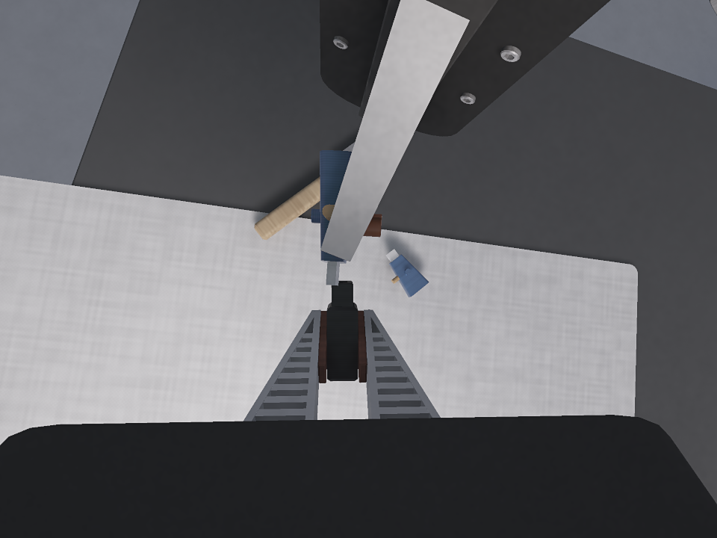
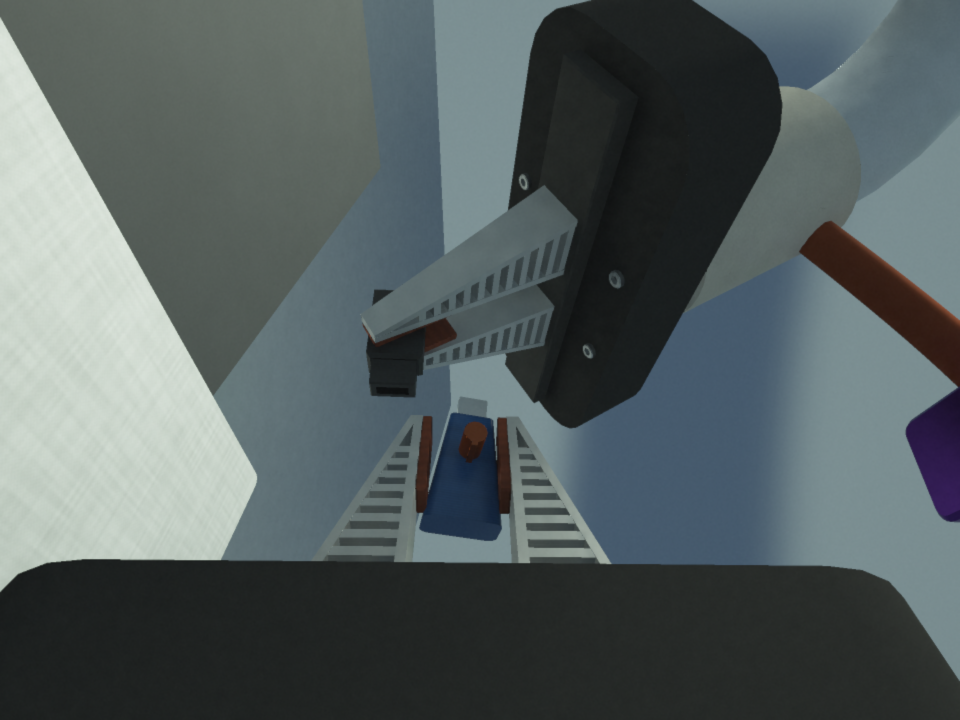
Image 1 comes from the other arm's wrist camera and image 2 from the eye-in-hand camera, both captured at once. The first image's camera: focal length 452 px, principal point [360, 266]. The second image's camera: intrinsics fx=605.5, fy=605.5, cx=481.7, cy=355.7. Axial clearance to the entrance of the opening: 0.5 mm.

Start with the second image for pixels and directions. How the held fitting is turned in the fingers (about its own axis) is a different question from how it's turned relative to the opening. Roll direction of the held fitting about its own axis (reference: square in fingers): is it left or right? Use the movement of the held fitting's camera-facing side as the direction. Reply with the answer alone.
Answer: Right
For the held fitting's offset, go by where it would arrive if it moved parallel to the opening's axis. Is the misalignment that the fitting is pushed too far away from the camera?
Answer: Yes
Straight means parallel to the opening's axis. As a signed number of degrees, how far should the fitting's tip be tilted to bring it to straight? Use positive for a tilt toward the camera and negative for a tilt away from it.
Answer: +4.1°
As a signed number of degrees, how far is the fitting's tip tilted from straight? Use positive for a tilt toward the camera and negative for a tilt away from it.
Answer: -4.1°
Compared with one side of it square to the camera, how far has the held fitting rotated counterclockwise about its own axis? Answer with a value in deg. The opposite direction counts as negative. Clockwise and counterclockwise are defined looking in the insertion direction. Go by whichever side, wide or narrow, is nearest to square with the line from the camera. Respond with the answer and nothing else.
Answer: -6.5
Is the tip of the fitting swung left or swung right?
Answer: It's swung right.
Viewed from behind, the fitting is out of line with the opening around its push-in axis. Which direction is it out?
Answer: Clockwise
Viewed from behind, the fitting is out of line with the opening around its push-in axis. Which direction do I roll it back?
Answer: Counterclockwise
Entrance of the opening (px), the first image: [342, 281]
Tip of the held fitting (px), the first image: [332, 285]
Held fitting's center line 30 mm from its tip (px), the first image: [339, 180]
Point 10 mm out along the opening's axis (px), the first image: [342, 251]
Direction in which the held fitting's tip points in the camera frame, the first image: [-0.07, 1.00, -0.04]
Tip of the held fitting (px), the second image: [472, 401]
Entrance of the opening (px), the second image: [392, 390]
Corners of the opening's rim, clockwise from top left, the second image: [375, 386], [408, 388], [408, 394], [376, 393]
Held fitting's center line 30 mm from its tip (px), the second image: [462, 504]
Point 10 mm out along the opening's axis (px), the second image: [389, 424]
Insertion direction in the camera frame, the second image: [0.00, -0.82, 0.57]
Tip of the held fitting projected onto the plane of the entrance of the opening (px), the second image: [472, 399]
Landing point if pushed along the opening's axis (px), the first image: [332, 287]
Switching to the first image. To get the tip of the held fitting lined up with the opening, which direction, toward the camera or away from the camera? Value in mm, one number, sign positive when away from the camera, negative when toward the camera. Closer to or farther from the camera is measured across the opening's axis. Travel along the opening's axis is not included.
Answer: 21
